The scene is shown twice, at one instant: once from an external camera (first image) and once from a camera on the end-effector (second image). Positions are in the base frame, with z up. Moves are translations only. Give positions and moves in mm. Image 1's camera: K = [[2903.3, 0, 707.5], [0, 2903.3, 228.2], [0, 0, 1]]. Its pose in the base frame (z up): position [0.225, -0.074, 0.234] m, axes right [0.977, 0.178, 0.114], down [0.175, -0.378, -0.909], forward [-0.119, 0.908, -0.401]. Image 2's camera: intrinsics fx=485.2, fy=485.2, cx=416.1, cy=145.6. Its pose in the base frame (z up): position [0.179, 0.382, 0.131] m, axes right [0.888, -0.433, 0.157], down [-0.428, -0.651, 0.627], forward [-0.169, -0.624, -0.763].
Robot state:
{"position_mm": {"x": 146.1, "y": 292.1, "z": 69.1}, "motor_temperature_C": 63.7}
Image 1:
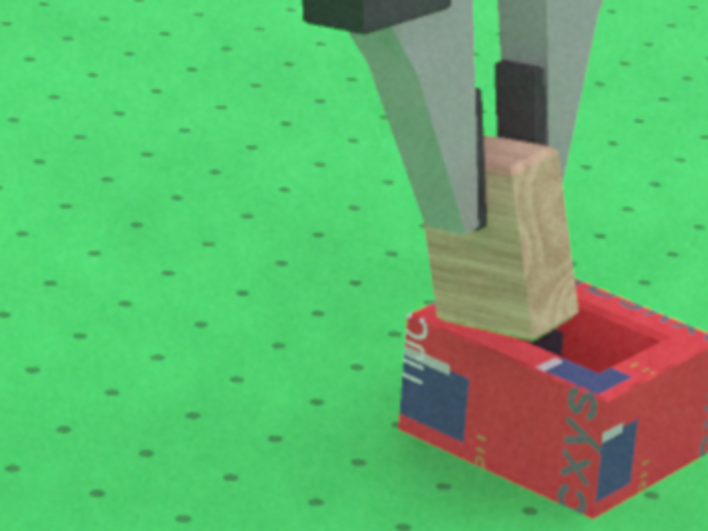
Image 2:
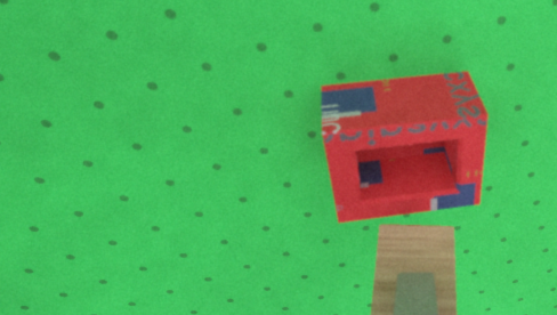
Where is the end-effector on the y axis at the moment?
292.1
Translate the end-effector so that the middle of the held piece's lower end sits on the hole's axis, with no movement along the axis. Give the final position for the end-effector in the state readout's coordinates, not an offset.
{"x": 152.0, "y": 306.3, "z": 69.1}
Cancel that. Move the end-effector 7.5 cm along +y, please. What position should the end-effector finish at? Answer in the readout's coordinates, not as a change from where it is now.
{"x": 146.1, "y": 367.1, "z": 69.1}
